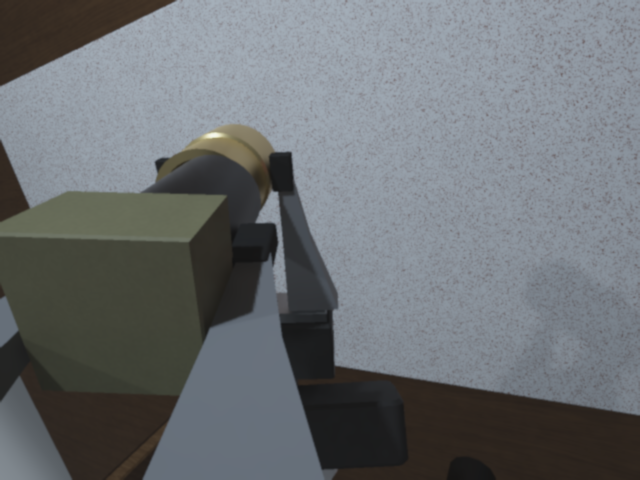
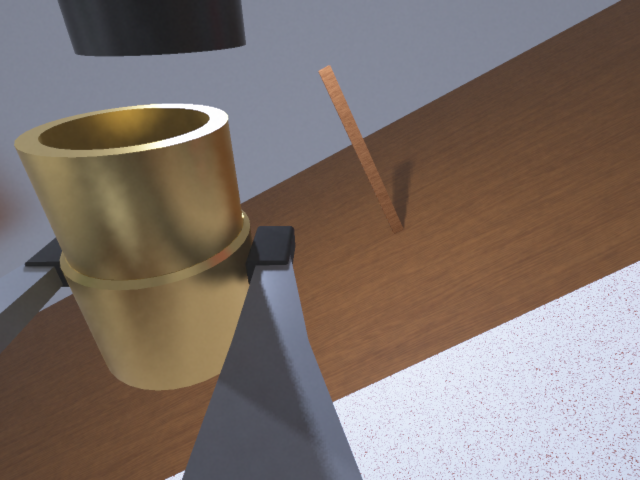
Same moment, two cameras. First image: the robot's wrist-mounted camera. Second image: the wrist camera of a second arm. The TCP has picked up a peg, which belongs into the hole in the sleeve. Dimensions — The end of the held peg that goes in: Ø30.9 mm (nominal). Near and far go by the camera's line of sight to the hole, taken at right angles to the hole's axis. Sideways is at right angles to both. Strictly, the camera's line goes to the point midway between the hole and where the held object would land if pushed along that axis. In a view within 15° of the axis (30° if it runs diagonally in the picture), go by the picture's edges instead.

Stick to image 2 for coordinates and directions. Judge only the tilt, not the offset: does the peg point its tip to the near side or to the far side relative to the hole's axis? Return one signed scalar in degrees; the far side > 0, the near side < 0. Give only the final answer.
0
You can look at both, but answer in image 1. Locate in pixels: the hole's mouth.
(205, 200)
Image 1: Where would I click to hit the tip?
(216, 199)
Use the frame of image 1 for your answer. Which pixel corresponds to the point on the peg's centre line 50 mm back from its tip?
(154, 270)
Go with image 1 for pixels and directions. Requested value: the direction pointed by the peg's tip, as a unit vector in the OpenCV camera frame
[0.03, -0.41, 0.91]
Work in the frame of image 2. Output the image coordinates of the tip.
(165, 47)
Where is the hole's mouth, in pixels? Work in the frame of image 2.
(130, 124)
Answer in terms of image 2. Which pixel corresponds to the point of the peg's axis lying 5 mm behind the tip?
(159, 17)
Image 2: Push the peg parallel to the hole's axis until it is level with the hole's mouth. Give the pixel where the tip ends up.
(180, 118)
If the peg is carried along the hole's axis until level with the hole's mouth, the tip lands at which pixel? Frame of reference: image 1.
(226, 188)
